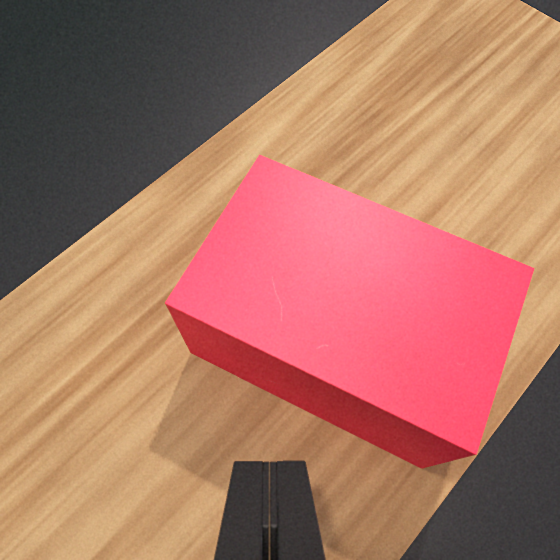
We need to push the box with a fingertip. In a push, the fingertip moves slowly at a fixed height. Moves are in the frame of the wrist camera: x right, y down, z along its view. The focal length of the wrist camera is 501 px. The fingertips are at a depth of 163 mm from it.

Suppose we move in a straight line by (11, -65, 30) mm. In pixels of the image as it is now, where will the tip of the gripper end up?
(300, 280)

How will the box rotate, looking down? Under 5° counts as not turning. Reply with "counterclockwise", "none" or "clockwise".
clockwise
